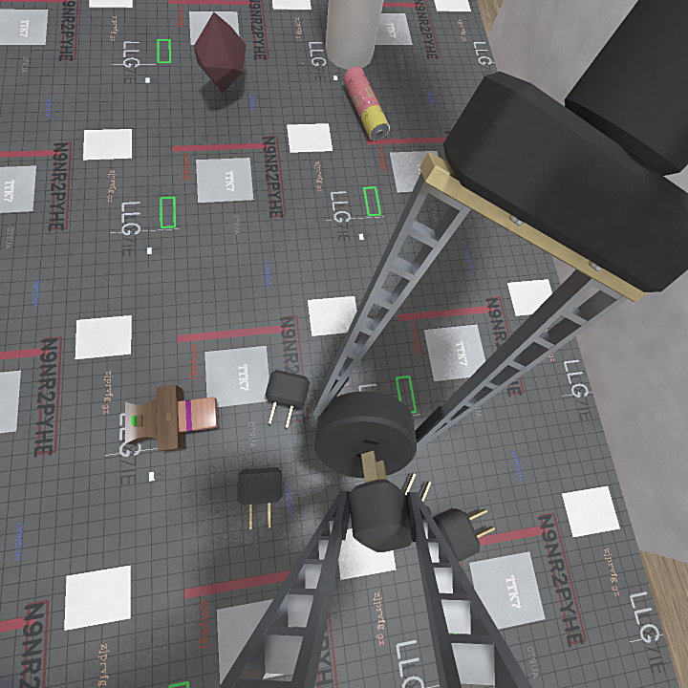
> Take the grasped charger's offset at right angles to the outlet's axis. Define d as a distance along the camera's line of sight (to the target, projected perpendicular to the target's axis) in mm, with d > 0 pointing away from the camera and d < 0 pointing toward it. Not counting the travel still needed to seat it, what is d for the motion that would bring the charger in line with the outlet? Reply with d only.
3
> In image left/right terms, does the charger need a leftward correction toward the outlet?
Yes
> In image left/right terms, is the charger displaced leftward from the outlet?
No
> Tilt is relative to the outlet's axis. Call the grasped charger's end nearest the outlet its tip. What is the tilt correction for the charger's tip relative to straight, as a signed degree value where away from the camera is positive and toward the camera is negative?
+9°
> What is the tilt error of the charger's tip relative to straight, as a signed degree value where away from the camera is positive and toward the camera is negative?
-9°
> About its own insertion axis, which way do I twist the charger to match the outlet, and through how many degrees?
Clockwise, through 41 degrees.
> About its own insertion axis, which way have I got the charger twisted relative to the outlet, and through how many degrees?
Counterclockwise, through 41 degrees.
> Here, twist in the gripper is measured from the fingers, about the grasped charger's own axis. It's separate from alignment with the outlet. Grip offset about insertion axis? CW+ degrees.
-20°
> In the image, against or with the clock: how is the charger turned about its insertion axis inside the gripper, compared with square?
against the clock
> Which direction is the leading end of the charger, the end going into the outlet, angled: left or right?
left
